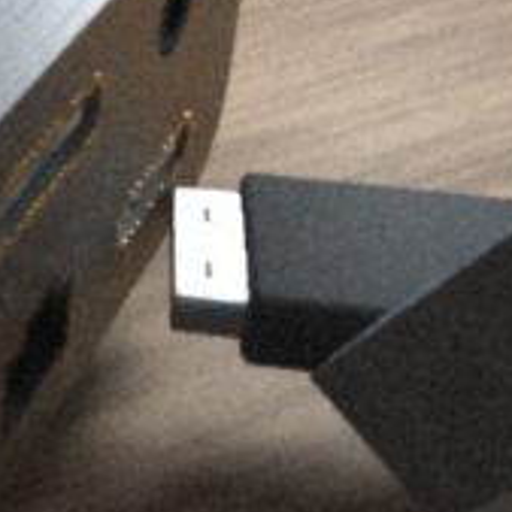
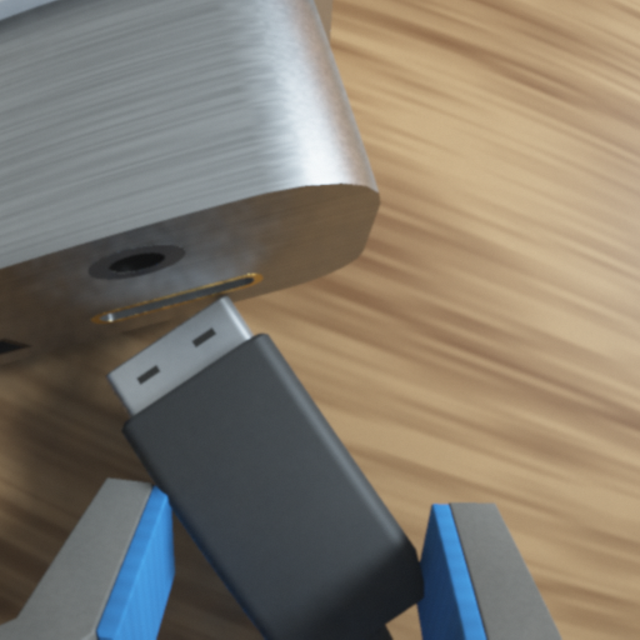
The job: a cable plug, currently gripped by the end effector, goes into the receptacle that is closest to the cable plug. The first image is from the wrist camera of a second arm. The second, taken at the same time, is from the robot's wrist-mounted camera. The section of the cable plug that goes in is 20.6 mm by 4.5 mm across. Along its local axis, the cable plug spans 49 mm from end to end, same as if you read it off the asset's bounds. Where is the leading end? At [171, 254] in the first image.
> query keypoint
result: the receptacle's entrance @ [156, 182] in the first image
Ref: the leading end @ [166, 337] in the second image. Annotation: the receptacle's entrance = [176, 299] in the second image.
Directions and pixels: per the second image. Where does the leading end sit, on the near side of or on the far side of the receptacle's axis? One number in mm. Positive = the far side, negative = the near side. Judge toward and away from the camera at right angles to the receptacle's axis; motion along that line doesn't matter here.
6
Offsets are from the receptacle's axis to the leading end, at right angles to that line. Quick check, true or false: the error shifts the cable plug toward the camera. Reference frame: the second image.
False
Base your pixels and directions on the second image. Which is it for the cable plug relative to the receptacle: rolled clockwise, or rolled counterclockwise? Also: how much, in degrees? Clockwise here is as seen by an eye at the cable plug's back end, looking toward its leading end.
clockwise, 1°
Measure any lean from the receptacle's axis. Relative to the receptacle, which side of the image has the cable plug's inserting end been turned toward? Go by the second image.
Left
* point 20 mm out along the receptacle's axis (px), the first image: [355, 239]
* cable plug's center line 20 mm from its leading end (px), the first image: [376, 278]
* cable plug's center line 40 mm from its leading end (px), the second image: [329, 578]
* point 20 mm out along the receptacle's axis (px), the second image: [213, 451]
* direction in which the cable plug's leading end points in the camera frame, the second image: [-0.56, -0.82, 0.14]
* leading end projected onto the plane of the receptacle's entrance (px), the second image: [160, 313]
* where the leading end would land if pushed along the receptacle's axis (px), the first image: [139, 244]
